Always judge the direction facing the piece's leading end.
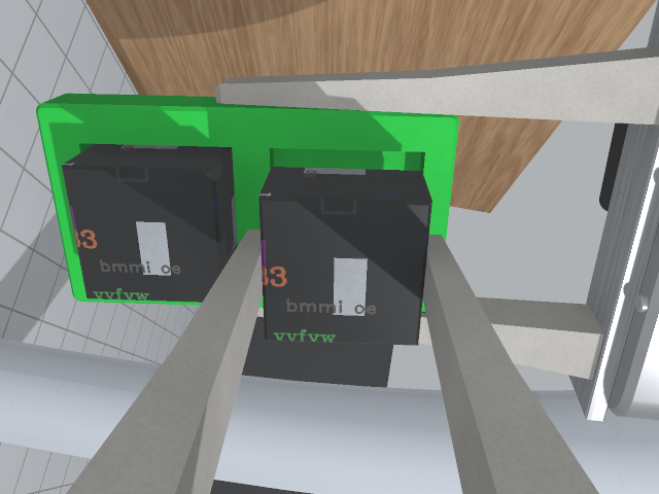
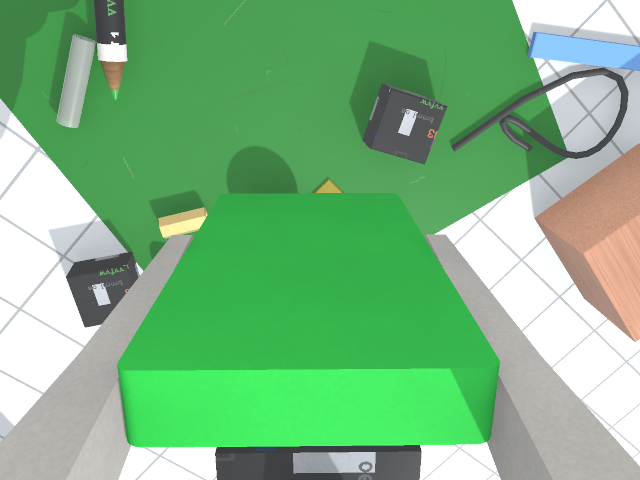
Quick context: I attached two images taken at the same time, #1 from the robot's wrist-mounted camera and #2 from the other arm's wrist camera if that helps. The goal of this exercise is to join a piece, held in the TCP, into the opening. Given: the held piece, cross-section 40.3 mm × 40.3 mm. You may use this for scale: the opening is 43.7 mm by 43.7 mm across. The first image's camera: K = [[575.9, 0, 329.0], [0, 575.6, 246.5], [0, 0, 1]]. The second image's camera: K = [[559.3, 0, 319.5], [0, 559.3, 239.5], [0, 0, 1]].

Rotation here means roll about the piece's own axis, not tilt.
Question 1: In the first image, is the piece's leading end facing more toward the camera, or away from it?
away
